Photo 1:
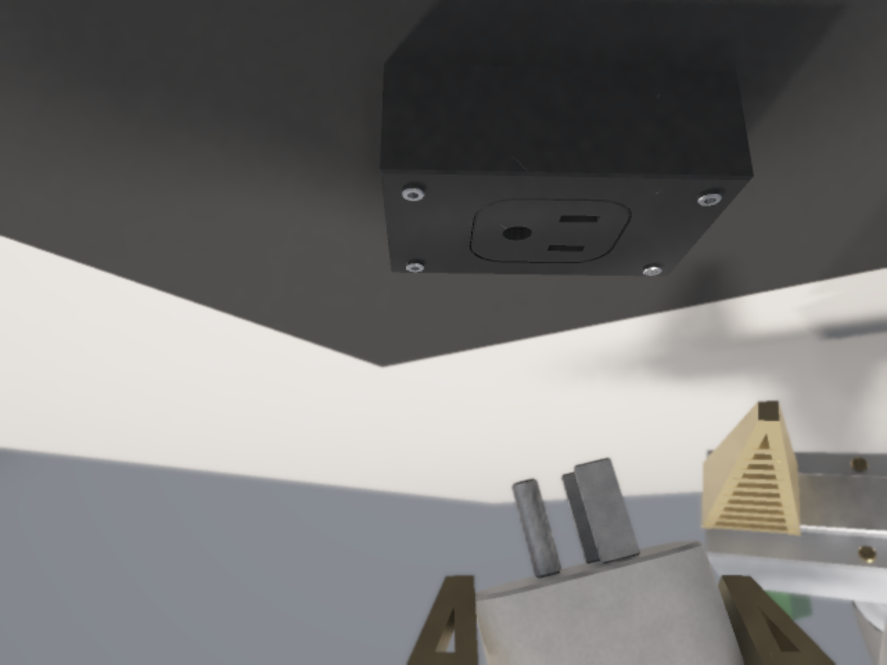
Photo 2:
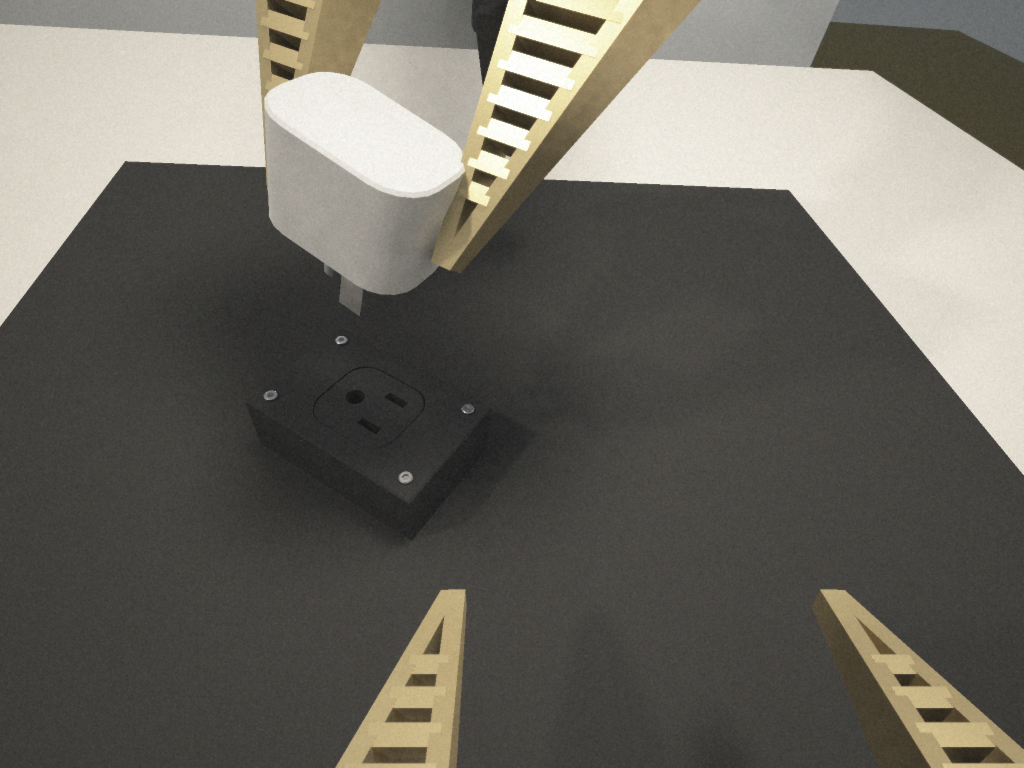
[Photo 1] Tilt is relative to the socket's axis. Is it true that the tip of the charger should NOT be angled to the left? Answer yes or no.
yes

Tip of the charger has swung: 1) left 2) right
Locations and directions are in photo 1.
1
